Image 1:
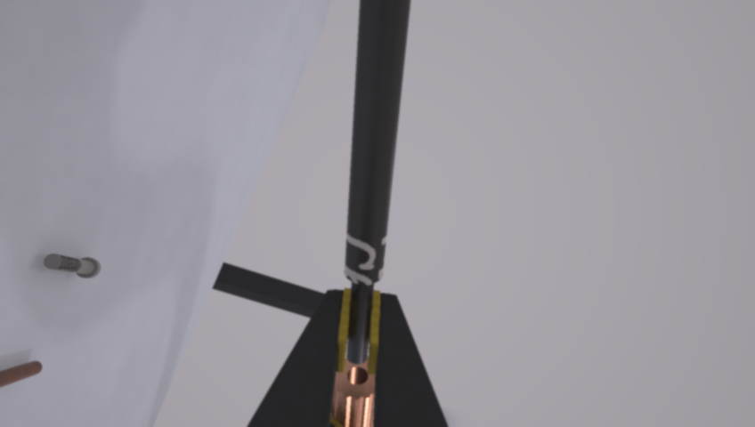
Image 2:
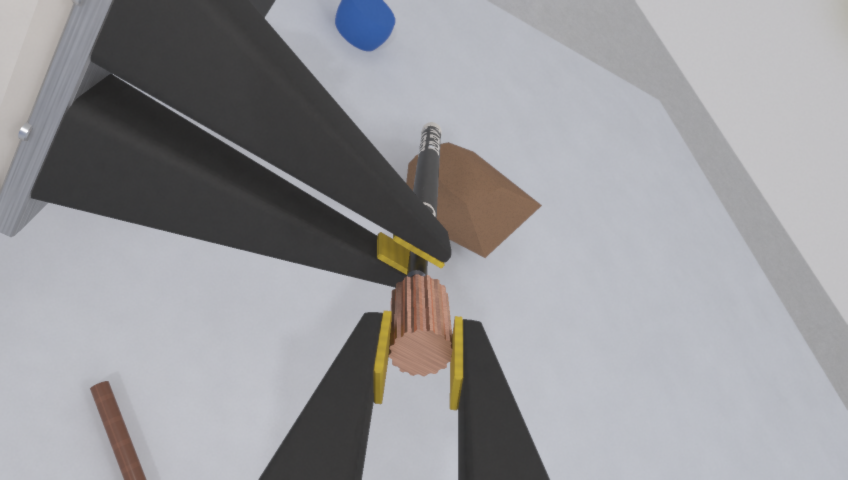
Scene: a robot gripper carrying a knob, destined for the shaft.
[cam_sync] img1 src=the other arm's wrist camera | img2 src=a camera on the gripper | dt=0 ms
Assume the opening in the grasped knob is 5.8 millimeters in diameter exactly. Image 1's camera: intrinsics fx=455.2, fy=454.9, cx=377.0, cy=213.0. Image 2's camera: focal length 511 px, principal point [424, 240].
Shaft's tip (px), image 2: [416, 280]
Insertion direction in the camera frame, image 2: [0.05, -0.50, 0.87]
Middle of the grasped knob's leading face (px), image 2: [419, 297]
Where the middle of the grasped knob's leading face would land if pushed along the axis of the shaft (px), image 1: [359, 356]
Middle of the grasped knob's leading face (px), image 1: [357, 375]

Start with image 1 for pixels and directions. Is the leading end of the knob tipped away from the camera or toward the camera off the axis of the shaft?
Toward

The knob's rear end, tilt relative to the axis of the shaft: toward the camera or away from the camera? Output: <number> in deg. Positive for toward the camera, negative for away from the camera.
-5
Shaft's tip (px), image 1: [356, 358]

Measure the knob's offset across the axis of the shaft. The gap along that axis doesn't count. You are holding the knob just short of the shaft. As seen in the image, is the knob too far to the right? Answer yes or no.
Yes

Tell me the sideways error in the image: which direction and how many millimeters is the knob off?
Right, 0.6 mm
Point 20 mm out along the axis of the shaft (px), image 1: [352, 411]
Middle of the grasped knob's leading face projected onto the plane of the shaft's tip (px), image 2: [420, 281]

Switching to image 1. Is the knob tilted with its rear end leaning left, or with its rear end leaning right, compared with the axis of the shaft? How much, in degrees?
0 degrees

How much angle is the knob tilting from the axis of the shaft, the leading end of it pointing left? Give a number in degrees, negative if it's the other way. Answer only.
0

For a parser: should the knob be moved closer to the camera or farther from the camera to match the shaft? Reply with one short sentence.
It should be moved closer to the camera.

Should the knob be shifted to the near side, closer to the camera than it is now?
Yes
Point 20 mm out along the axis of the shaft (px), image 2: [411, 328]
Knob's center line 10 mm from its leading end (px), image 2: [420, 323]
